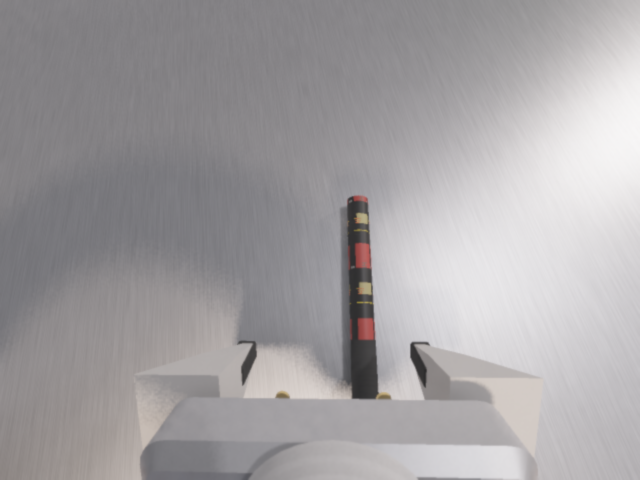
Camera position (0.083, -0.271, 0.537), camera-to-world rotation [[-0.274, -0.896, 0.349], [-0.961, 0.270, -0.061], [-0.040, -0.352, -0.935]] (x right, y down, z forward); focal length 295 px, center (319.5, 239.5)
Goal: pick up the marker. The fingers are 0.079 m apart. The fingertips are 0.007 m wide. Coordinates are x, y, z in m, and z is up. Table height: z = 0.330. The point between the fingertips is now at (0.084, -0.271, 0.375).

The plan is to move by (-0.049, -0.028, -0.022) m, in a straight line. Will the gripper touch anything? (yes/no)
no

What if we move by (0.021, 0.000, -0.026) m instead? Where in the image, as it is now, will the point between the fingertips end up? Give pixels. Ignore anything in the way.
(323, 315)

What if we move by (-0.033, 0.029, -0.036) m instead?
(301, 422)

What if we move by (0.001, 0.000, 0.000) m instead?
(332, 348)

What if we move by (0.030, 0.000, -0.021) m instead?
(318, 299)

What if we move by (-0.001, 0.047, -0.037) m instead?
(260, 374)

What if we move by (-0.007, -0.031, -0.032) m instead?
(384, 346)
